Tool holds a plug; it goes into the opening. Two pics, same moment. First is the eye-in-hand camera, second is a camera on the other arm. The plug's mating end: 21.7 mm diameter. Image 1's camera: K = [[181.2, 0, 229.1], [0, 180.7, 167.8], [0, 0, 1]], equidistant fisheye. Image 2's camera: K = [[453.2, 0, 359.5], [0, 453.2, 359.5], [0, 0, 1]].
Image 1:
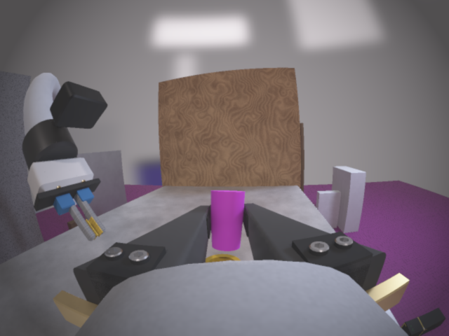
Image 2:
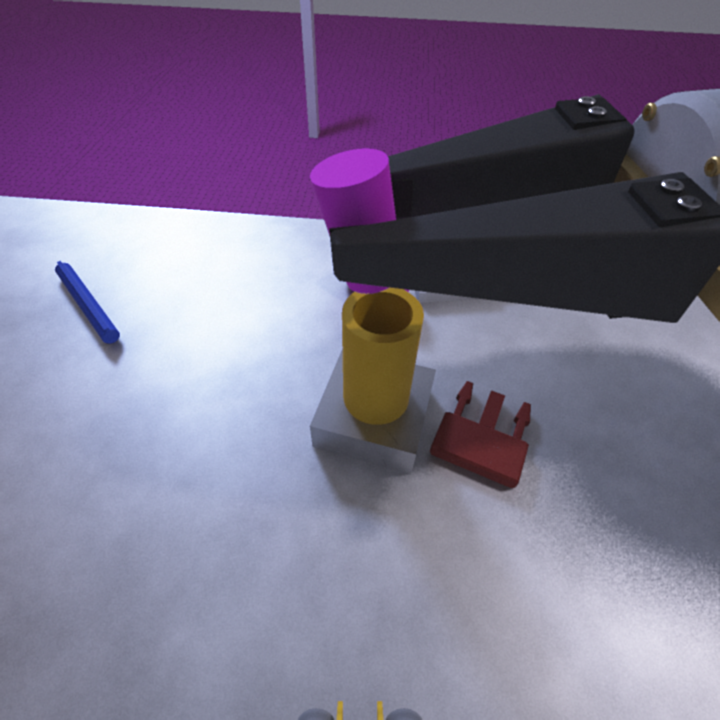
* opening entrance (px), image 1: (221, 265)
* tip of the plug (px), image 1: (226, 246)
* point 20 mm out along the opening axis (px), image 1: (219, 242)
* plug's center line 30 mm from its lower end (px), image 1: (227, 203)
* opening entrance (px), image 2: (382, 312)
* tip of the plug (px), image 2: (373, 275)
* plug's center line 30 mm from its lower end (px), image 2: (355, 195)
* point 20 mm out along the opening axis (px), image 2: (386, 269)
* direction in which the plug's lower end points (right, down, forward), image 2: [0.20, 0.67, 0.72]
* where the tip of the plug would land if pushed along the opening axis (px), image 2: (371, 305)
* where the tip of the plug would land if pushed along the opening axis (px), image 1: (226, 262)
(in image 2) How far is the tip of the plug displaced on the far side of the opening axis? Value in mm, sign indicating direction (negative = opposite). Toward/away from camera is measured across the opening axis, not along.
3
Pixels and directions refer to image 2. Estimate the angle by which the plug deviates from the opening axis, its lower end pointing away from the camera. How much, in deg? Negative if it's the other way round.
-3
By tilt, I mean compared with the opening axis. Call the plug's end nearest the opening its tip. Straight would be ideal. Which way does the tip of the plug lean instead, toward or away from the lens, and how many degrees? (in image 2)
Toward the lens, 3°
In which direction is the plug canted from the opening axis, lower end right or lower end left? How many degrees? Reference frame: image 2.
right, 13°
